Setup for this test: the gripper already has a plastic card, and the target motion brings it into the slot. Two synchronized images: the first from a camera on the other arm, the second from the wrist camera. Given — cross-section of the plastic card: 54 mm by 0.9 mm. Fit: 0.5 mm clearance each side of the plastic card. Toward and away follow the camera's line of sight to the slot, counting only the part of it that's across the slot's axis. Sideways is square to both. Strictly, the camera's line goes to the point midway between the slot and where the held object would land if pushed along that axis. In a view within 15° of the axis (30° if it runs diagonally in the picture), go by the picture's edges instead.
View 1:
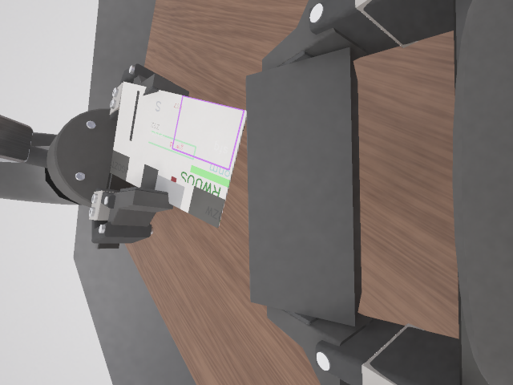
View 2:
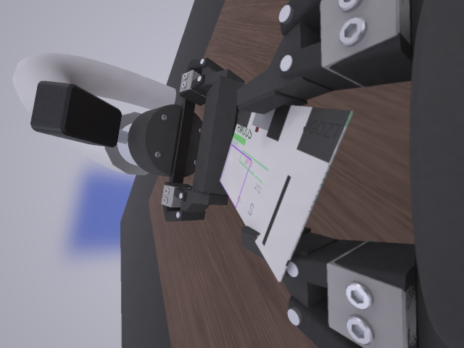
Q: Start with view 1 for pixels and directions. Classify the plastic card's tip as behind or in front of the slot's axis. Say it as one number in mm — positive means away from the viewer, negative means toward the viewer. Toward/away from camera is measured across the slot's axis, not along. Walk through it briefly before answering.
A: View 1: tip at [232, 172], slot at [267, 181]
View 2: tip at [231, 143], slot at [233, 141]
Let g be the gap along the axis, d the offset away from view 1's camera, and s the offset downward in view 1
s ≈ -4.8 mm
In view 1 it looks 15.2 mm out along the axis: 0.89 g - 0.45 d - 0.01 s = 15.2
In view 2 it looks -1.3 mm out along the axis: 0.39 g + 0.75 d + 0.53 s = -1.3
Solving: g = 14.1 mm, d = -5.7 mm
Answer: -5.7
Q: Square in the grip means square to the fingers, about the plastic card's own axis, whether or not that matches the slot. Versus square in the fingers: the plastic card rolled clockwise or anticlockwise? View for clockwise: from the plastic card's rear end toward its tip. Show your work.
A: Across its tip, its midline runs from [218, 225] to [247, 114]
Square in the fingers, that would run from [210, 226] to [254, 119]
So it's rolled about 14° clockwise
Answer: Clockwise
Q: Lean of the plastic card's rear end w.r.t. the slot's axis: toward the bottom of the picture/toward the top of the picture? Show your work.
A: Tip at [232, 172]
50 mm back along its center line: [157, 144]
If it were straight, that would be at [155, 177]
The difference has a component of 32.6 px toward the top of the picture
At about 1.88 px/mm, that's 32.6 / 1.88 = 17.3 mm
Its rear end leans asin(17.3 / 50) = 20° that way, so its tip points toward the bottom of the picture
Answer: Up
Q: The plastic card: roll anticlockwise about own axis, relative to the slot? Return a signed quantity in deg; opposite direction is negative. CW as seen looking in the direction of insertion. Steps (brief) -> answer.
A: Across its tip, its midline runs from [218, 225] to [247, 114]
Matched to the slot, that would run from [217, 225] to [248, 115]
So it's rolled about 2° clockwise
Answer: -2
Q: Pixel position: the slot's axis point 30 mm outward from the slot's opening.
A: [213, 183]
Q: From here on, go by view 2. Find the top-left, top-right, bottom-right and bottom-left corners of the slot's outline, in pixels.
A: [237, 105], [239, 105], [229, 178], [226, 177]
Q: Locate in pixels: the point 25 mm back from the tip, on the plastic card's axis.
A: [244, 152]
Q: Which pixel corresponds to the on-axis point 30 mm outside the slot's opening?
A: [251, 134]
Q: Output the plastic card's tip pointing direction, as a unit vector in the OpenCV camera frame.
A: [-0.31, -0.33, 0.89]
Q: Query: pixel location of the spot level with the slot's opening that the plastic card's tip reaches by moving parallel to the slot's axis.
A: [224, 145]
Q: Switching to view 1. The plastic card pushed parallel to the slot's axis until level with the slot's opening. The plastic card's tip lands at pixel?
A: [260, 170]
